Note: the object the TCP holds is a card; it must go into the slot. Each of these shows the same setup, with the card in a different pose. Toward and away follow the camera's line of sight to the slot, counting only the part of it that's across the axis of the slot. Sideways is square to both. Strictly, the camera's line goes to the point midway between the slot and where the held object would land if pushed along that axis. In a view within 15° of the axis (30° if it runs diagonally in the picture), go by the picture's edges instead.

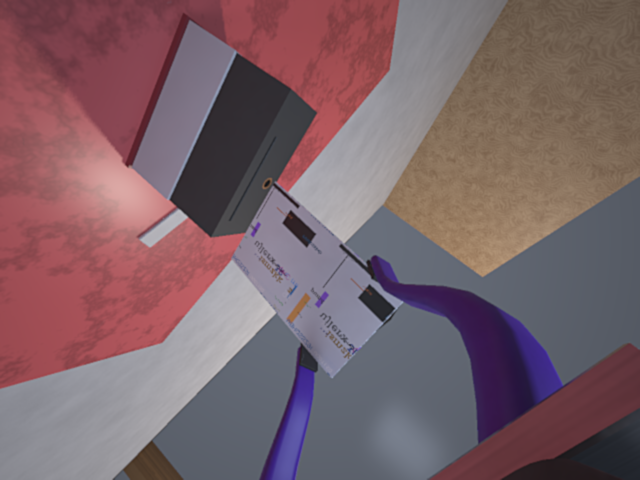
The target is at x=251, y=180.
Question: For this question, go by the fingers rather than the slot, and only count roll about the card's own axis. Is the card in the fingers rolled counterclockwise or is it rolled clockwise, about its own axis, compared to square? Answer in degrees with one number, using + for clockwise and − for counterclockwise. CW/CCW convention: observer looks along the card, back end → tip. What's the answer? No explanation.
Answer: 0

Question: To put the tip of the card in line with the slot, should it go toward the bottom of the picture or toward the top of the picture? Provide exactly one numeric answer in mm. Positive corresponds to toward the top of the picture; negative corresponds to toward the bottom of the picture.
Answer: 17.8

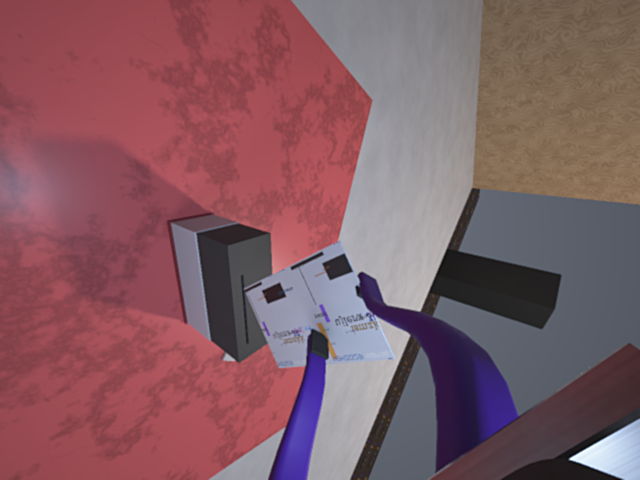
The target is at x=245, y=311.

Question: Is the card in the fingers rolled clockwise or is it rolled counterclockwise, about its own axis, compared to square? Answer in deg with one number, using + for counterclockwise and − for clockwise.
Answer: 30

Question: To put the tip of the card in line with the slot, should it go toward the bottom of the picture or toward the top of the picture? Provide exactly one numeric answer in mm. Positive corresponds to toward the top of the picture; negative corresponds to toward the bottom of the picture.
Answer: 3.4

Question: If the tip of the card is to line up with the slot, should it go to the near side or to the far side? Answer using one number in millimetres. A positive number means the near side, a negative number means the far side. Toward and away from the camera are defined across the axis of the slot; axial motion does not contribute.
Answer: -3.0

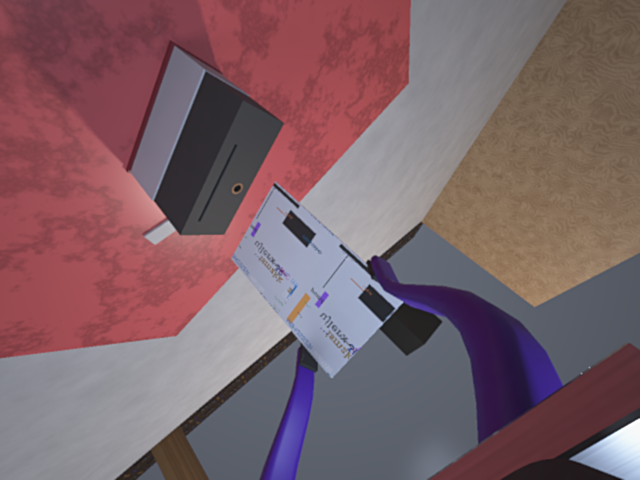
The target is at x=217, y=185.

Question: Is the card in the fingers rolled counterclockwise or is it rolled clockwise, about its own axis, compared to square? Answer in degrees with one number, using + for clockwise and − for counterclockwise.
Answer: 0

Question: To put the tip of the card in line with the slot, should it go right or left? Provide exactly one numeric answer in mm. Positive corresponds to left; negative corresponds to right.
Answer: 0.0

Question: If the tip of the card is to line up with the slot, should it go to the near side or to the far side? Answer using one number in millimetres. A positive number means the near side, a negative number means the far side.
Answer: 0.0

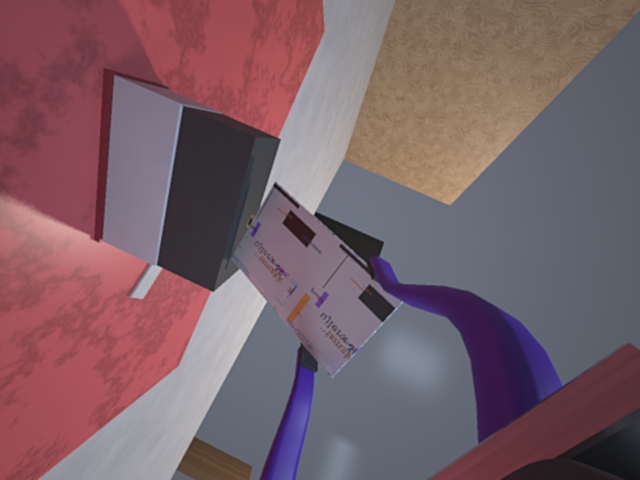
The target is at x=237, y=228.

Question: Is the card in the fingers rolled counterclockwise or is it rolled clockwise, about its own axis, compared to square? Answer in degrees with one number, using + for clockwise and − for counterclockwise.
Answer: 0

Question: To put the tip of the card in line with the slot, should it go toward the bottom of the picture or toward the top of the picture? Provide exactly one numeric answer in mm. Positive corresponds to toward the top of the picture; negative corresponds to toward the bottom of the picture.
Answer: -6.8

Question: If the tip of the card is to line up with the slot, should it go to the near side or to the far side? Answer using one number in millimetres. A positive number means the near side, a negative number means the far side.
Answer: 1.2

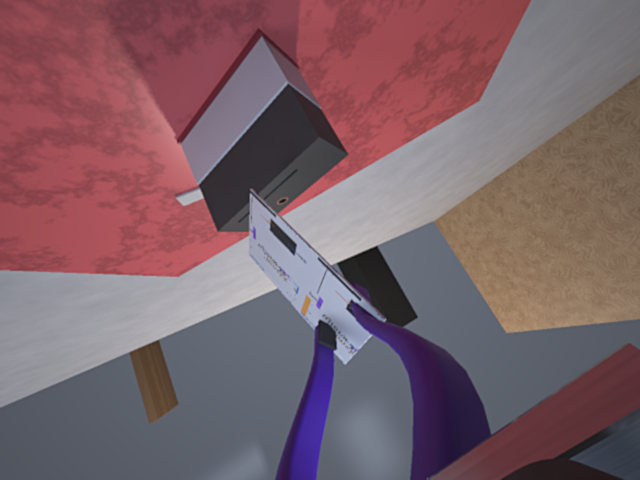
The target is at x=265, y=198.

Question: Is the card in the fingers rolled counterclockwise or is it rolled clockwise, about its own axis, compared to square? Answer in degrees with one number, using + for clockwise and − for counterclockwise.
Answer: -31

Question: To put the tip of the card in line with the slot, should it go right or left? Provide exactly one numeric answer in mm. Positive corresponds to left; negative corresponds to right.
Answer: -15.0

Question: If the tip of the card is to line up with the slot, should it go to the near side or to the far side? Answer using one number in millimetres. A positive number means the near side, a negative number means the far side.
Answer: -6.9

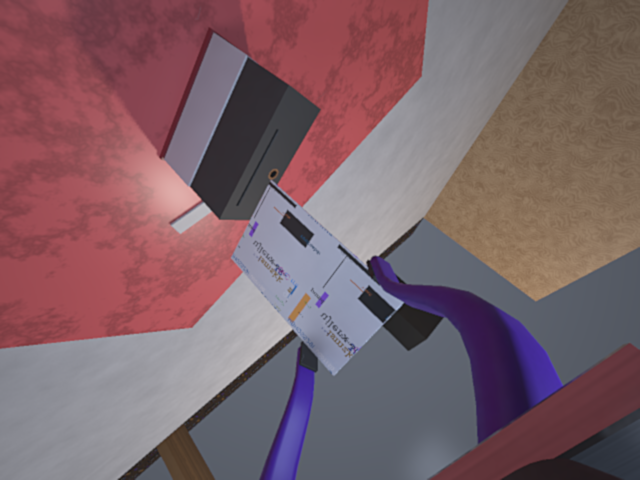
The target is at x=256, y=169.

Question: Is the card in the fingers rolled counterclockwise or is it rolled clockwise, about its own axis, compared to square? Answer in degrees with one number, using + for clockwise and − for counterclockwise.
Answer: -4

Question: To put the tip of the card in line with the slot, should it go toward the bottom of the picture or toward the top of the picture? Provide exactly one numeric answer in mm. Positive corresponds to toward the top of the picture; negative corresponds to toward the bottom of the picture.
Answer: 24.5

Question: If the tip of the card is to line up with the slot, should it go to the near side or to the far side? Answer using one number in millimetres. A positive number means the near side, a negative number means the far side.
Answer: -8.3

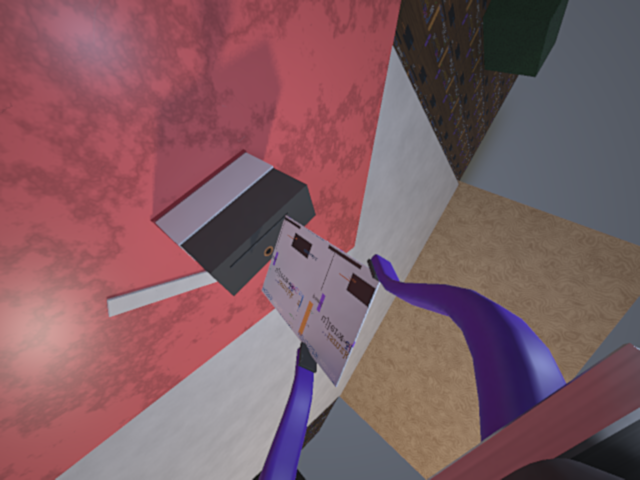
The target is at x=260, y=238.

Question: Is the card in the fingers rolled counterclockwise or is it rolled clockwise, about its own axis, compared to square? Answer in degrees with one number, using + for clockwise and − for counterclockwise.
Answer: -6

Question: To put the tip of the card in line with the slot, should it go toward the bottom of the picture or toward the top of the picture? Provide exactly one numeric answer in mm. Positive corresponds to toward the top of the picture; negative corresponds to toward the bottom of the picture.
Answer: 3.2

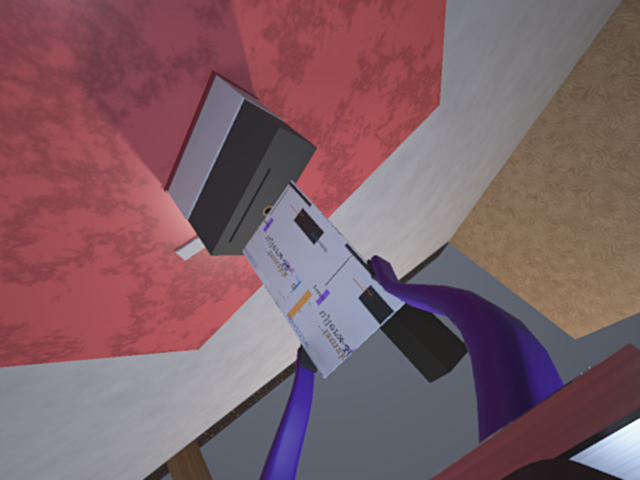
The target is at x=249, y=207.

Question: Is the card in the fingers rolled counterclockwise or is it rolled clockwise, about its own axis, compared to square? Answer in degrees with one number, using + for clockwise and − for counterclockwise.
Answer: 2

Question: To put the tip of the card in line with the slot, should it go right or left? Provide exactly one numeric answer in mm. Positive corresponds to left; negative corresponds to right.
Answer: 3.6

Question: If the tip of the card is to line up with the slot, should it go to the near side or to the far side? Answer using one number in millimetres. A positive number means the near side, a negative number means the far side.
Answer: -2.2
